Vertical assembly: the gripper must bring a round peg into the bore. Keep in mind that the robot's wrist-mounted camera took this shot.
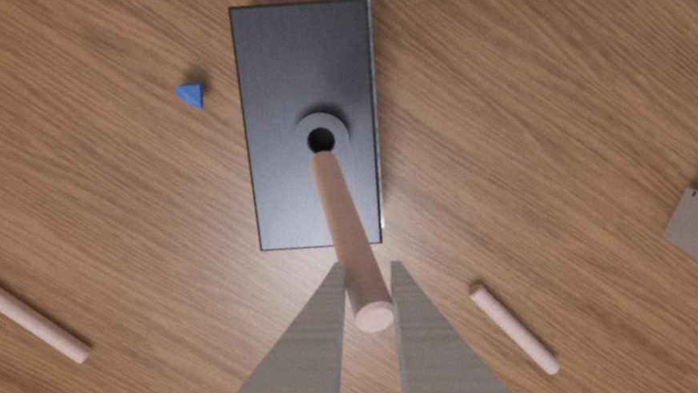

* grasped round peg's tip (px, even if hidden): (323, 161)
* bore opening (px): (321, 141)
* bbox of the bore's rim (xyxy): [308, 129, 333, 153]
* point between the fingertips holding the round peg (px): (368, 275)
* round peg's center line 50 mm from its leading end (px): (351, 243)
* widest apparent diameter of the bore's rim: 25 px
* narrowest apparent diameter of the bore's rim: 24 px
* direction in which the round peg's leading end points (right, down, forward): [-0.24, -0.50, 0.83]
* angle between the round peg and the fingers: 21°
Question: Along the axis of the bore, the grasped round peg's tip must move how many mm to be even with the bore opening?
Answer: Unclear when looking along the axis: about 21 to 44 mm. A side view would settle it.
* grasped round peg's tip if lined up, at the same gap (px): (313, 158)
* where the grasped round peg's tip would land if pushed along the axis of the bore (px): (329, 143)
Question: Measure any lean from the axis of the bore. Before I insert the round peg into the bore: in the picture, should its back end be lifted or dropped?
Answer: Lifted
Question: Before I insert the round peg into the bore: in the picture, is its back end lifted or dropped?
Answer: Dropped
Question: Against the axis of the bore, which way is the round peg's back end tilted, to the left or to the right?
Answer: right
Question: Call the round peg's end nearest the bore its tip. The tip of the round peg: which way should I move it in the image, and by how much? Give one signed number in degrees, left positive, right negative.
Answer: -14°
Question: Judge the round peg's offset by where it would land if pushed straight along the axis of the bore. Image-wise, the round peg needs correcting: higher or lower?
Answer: Higher
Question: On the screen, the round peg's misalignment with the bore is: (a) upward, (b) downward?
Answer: (b) downward
